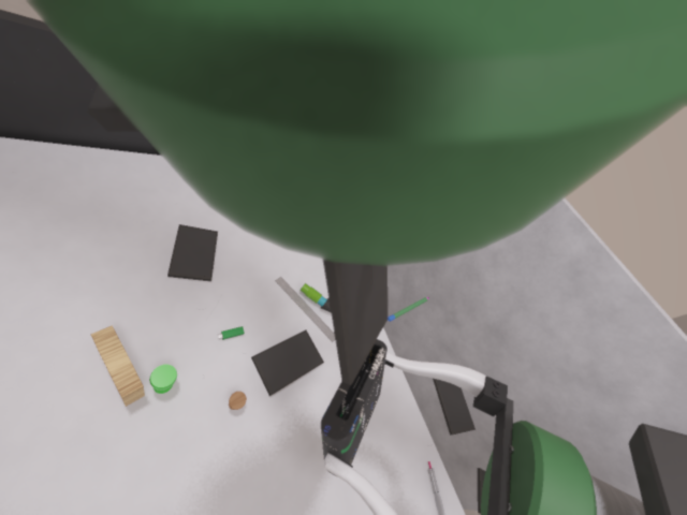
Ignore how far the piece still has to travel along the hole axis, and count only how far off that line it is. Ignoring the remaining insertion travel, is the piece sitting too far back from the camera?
Yes.

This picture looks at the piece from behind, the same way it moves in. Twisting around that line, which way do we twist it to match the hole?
Counterclockwise.

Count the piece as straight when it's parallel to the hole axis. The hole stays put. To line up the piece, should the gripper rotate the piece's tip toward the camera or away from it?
Rotate the tip 3° away from the camera.

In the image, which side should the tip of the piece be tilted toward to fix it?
Left

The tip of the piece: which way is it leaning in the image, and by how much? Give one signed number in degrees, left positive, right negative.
-6°

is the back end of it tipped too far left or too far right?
left

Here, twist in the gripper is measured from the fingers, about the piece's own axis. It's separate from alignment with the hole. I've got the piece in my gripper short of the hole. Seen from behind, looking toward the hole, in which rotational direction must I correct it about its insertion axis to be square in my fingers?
Counter-clockwise

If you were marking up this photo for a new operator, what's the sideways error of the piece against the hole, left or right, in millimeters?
Right, 3 mm
